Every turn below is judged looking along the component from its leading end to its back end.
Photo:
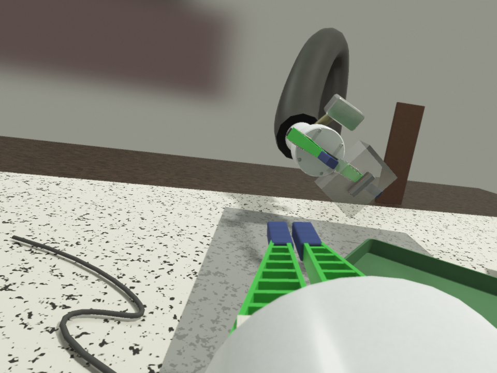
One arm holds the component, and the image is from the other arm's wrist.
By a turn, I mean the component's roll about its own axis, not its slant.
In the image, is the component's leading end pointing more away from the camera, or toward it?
Toward
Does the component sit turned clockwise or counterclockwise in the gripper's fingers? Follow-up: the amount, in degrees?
13° clockwise
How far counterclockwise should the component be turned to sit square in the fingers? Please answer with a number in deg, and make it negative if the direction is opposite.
13
